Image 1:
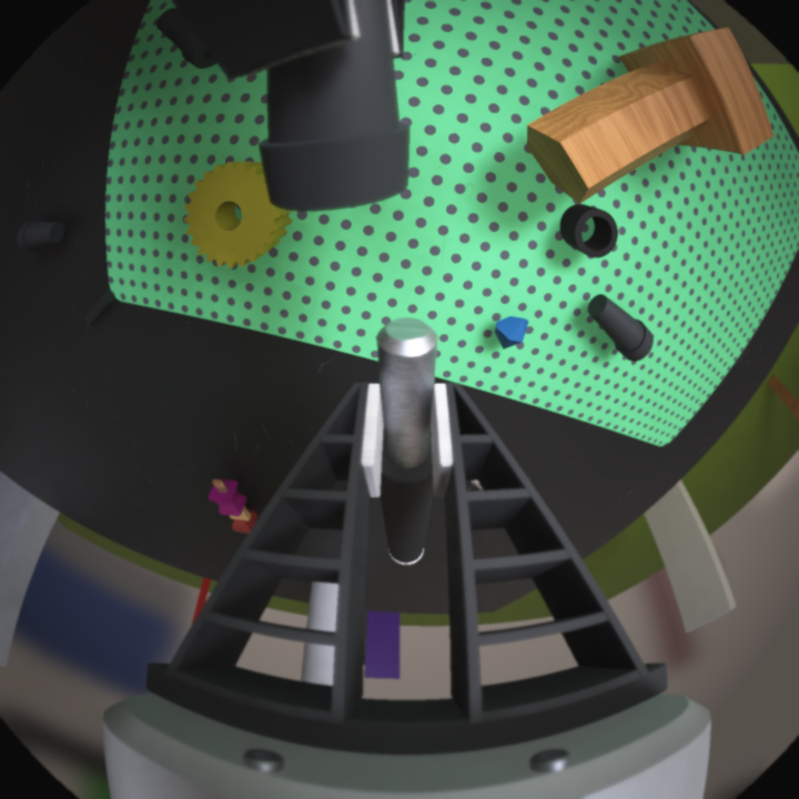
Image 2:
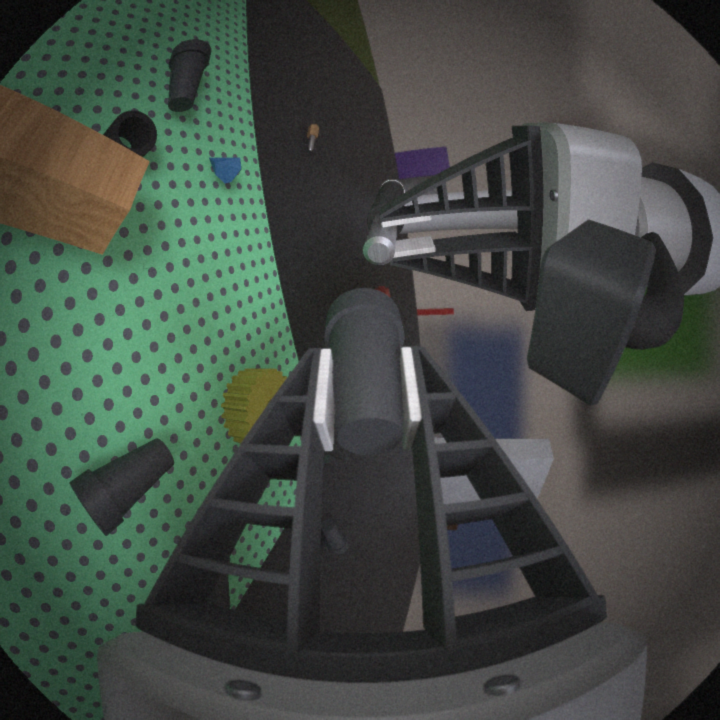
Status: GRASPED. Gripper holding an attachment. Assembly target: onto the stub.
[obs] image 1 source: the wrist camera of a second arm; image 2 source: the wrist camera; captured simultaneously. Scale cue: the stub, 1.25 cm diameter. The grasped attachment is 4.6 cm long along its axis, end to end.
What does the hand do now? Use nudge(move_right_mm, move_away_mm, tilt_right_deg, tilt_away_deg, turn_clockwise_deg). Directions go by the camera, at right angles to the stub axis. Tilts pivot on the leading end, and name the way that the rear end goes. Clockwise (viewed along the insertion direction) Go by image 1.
nudge(11.4, -6.5, 0, 10, 0)
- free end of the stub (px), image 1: [407, 328]
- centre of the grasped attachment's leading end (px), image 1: [338, 186]
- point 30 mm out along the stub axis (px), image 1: [408, 173]
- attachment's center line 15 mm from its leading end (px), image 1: [332, 105]
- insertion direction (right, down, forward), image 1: [0.00, 0.68, 0.74]
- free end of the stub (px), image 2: [378, 252]
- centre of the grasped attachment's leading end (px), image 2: [363, 320]
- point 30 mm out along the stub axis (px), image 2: [370, 290]
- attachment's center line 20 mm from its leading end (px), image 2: [365, 359]
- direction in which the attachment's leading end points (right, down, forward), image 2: [-0.04, -0.66, 0.75]
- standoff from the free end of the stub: 27.6 mm
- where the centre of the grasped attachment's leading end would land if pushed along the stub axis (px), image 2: [371, 281]
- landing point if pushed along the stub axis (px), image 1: [351, 315]
